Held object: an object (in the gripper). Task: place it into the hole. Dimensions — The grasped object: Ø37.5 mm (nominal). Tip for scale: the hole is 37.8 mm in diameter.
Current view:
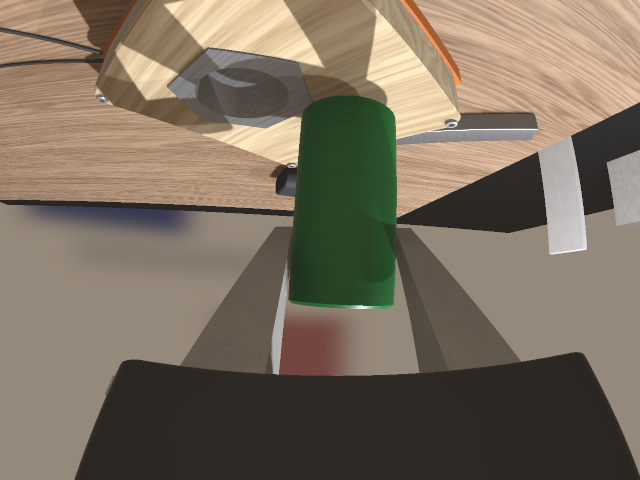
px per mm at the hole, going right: 2.5
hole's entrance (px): (241, 96)
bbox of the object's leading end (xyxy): [301, 95, 395, 140]
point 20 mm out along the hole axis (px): (235, 140)
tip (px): (348, 120)
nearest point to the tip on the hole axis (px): (239, 110)

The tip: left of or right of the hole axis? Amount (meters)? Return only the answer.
0.0428 m right
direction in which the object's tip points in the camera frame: [0.06, -0.99, 0.14]

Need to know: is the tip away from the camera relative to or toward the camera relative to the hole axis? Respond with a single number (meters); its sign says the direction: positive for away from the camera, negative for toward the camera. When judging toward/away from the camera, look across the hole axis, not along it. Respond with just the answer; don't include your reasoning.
+0.0034

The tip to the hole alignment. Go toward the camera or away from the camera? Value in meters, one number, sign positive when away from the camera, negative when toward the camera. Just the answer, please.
-0.0034
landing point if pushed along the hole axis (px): (348, 106)

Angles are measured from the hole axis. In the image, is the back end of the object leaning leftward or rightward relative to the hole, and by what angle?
Leftward, 2°

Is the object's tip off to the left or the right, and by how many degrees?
The right, 2°
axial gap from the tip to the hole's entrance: 0.0069 m
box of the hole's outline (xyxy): [195, 68, 289, 118]
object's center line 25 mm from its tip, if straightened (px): (348, 179)
